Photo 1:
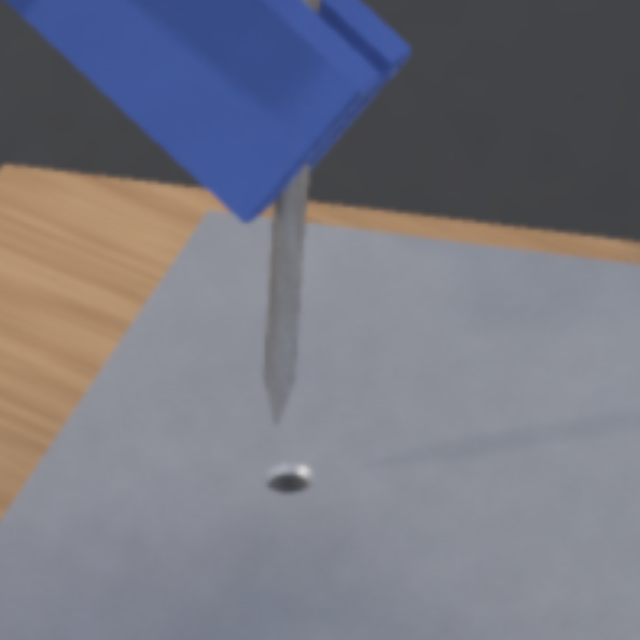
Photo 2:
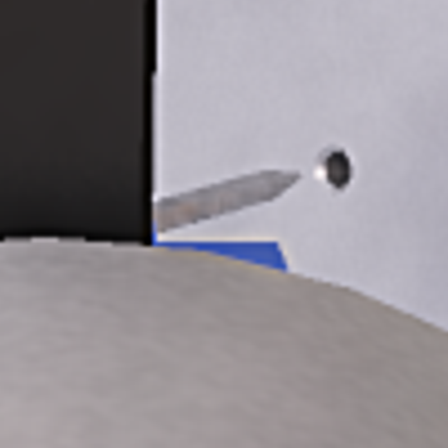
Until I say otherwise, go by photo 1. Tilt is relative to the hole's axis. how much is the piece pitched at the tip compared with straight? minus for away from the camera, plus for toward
+9°

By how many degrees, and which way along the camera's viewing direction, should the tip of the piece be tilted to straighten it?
9° away from the camera

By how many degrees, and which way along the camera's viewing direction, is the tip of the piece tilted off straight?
9° toward the camera

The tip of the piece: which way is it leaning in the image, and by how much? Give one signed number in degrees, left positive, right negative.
4°

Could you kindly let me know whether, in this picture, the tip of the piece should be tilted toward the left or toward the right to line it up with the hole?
The tip should be tilted toward the right.

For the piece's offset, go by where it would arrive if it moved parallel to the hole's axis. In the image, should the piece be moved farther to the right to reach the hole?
Yes

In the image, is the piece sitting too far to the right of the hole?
No
